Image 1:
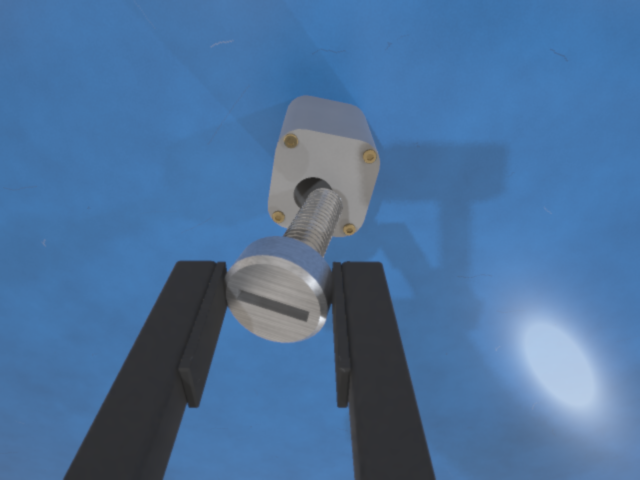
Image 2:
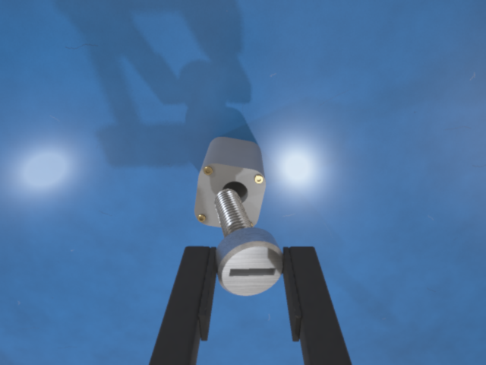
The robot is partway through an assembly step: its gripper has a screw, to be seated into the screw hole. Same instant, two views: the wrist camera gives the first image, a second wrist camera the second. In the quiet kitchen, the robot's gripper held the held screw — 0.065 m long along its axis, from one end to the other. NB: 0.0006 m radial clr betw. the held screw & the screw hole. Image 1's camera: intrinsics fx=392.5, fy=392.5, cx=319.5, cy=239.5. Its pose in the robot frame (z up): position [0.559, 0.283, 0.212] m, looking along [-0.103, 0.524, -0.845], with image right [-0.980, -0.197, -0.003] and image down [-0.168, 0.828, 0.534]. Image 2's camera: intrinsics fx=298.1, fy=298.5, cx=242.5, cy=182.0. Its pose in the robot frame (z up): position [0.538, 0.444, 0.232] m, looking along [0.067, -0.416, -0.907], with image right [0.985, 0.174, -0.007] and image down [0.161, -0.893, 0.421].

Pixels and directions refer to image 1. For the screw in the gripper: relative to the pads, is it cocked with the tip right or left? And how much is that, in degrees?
14° right

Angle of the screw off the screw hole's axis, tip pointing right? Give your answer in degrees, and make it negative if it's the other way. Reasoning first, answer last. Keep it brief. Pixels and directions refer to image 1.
Tip at (324, 205)
50 mm back along its center line: (288, 273)
If it were straight, that would be at (326, 280)
The difference has a component of 37.4 px left
At about 3.27 px/mm, that's 37.4 / 3.27 = 11.4 mm
Its rear end leans asin(11.4 / 50) = 13° that way, so its tip points right
=> 13

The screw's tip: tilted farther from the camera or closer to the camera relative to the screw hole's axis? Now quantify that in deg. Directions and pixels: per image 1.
1° farther
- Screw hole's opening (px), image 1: (313, 195)
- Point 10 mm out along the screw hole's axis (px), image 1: (312, 206)
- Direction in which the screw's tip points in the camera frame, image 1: [0.23, -0.50, 0.84]
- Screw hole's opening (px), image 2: (234, 193)
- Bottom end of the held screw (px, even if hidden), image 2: (226, 199)
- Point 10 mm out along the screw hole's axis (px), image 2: (234, 200)
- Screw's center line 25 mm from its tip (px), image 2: (234, 221)
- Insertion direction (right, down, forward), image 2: [0.01, -0.42, 0.91]
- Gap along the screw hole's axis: 8.6 mm
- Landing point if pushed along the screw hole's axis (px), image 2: (227, 193)
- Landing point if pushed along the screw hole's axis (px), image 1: (324, 195)
